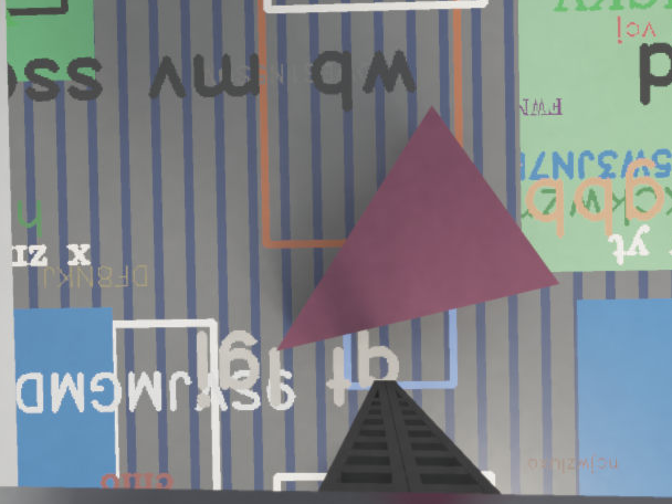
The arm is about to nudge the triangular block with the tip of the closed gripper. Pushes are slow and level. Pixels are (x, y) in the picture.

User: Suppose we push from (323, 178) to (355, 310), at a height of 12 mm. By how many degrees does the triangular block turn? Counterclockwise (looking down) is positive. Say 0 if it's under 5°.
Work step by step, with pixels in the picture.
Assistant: In the picture, it goes mostly down.
The center of mass is at (414, 246).
The push's line passes left of the center of mass.
Pushing down, left of the center of mass, turns it counterclockwise.
Answer: 30
